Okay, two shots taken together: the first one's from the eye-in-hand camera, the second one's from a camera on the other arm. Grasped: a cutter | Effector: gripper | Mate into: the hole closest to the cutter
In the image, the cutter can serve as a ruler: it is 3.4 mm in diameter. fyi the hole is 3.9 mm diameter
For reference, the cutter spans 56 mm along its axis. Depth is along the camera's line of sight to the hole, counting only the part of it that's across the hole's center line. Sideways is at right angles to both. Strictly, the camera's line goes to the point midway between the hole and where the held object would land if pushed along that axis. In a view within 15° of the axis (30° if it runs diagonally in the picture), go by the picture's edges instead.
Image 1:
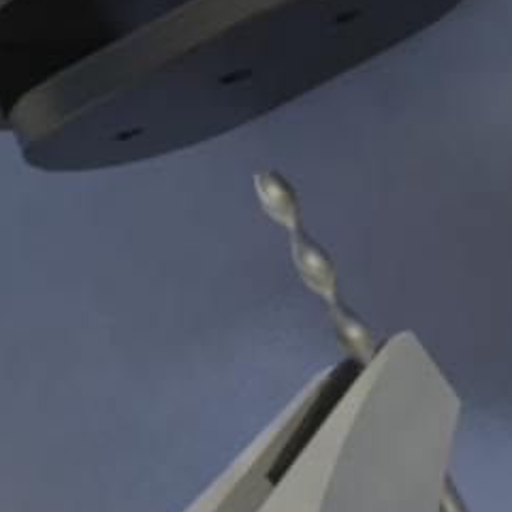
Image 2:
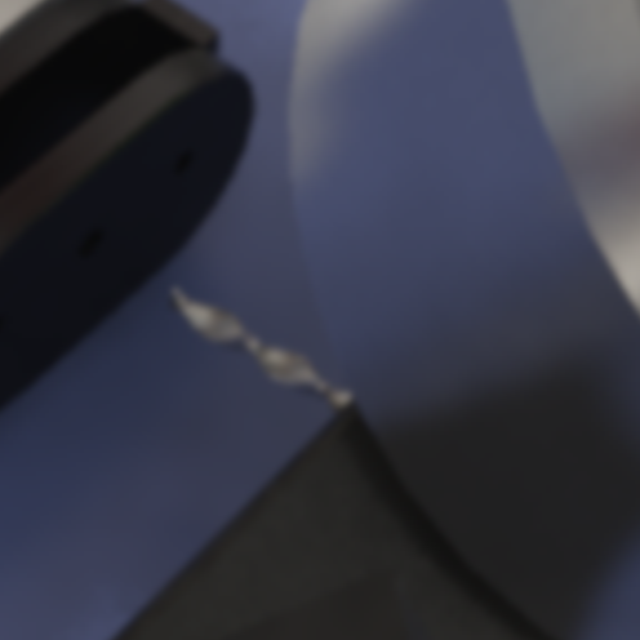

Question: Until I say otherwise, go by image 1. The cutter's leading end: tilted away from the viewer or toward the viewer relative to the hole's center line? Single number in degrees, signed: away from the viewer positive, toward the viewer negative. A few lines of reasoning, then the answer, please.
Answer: If it were straight, the cutter would be seen about 79° from end-on
It's seen about 75° from end-on
Its back end leans 79 - 75 = 4° toward the viewer, so its leading end points away from the viewer
Answer: 4
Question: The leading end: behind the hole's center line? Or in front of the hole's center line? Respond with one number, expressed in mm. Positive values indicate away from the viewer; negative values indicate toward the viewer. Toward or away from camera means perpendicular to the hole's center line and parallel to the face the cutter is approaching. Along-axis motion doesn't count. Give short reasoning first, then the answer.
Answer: Image 1: leading end at (265, 174), hole at (236, 76)
Image 2: leading end at (173, 298), hole at (91, 243)
Let g be the gap along the axis, d the offset away from image 1's camera, and s the offset to the right in image 1
s ≈ -1.2 mm
In image 1 it looks 10.9 mm out along the axis: 0.96 g + 0.28 d = 10.9
In image 2 it looks -0.6 mm across the axis (down is positive): 0.87 d - 0.5 s = -0.6
Solving: g = 11.8 mm, d = -1.4 mm
Answer: -1.4
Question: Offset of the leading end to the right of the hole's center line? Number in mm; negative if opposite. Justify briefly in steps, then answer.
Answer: Leading end at (265, 174), hole at (236, 76)
Gap along the axis ≈ 11.7 mm
Pushed straight in, it lands at (223, 77)
Its miss has a component of 11.8 px to the left
Scale that way ≈ 10.06 px/mm
Offset = 11.8 / 10.06 = 1.2 mm
Answer: -1.2
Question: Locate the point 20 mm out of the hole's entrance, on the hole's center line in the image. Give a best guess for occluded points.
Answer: (307, 241)
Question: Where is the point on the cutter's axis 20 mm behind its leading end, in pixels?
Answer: (353, 336)
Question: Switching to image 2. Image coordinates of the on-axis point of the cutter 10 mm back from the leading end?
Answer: (254, 348)
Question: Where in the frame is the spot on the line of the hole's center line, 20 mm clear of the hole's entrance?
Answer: (236, 352)
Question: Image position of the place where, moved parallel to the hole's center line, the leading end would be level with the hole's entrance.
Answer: (89, 234)
